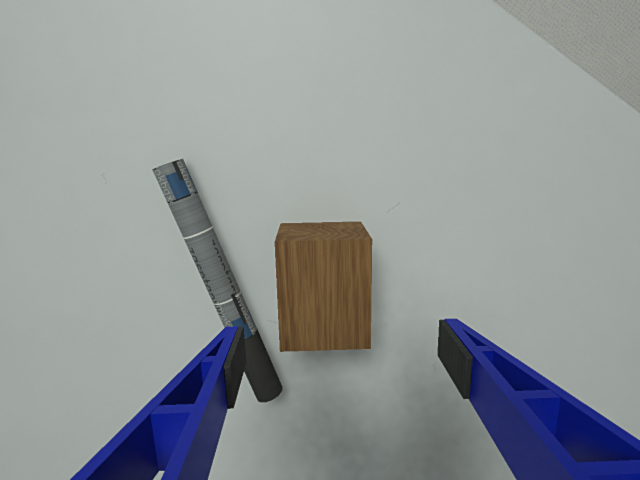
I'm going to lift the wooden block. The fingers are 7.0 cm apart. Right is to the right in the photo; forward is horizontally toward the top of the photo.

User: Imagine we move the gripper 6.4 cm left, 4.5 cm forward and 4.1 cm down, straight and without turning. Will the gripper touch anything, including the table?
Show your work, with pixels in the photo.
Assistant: Path of the gripper's tip: (342, 340) to (186, 200)
Height above the table: 8.3 cm to 4.2 cm
Nothing is in the way.
Answer: No.
